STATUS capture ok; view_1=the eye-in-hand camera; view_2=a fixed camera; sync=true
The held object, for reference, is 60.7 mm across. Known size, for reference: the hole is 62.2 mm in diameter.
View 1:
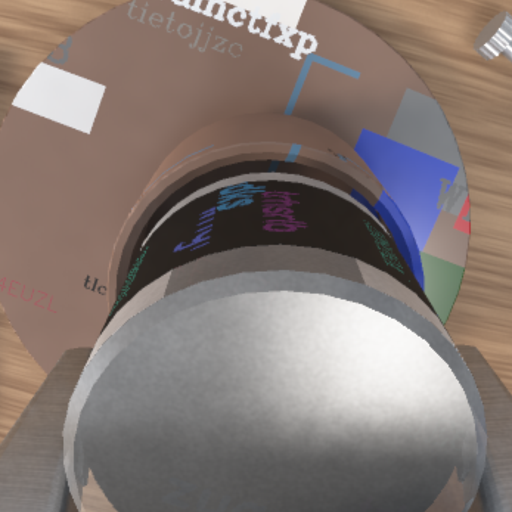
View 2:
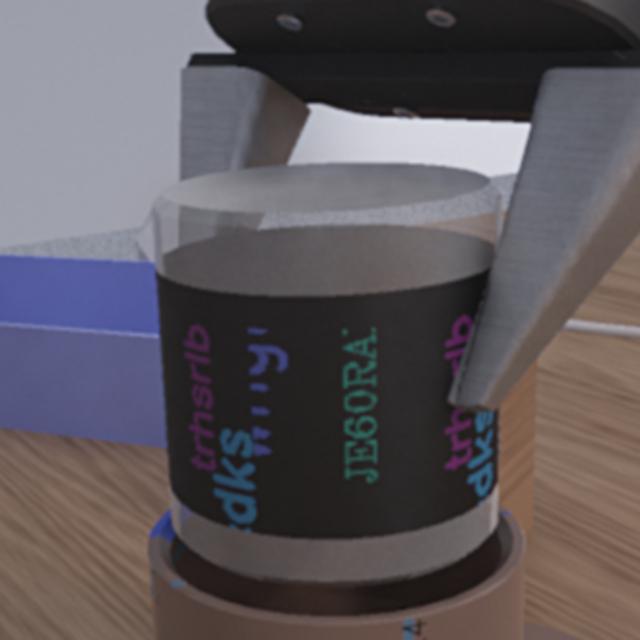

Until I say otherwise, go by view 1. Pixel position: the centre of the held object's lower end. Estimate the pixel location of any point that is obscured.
(268, 308)
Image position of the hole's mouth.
(266, 301)
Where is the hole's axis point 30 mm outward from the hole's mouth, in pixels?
(268, 362)
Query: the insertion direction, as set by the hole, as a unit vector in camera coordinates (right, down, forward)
[0.00, -0.23, 0.97]
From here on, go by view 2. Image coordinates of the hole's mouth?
(333, 532)
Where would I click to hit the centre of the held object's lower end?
(332, 517)
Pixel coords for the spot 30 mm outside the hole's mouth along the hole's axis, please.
(329, 380)
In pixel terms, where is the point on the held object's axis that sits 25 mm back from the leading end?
(329, 392)
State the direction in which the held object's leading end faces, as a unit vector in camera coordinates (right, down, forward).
[0.05, 0.96, 0.29]
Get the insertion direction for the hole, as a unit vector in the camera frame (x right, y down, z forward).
[0.05, 0.96, 0.29]
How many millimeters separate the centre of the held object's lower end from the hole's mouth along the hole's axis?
2.6 mm
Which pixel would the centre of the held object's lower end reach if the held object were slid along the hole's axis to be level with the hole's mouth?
(333, 530)
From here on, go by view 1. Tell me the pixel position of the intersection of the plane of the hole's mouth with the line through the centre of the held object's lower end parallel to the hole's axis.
(268, 303)
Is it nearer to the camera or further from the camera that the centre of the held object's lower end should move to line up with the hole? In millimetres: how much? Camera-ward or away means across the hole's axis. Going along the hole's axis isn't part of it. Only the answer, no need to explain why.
0.6 mm nearer
